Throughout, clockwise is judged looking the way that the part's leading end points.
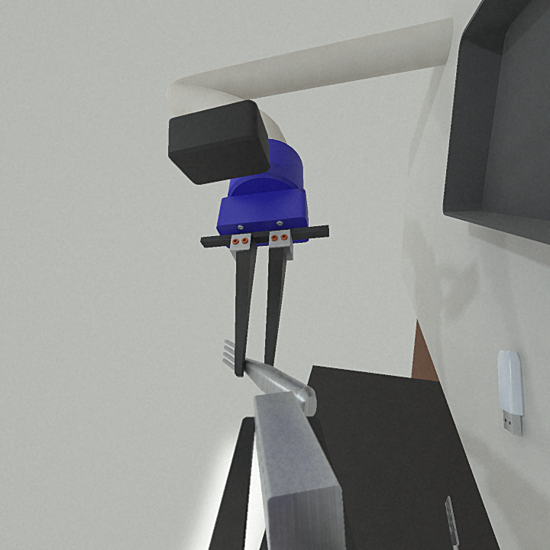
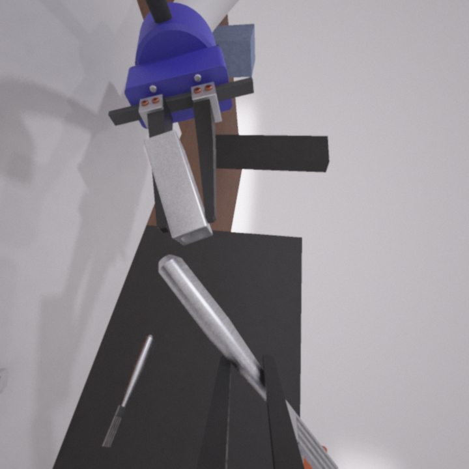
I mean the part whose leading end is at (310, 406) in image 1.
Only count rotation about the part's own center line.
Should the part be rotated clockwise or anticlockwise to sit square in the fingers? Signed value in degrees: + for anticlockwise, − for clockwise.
-10.7
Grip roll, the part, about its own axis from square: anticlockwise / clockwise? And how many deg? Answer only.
10.7° anticlockwise
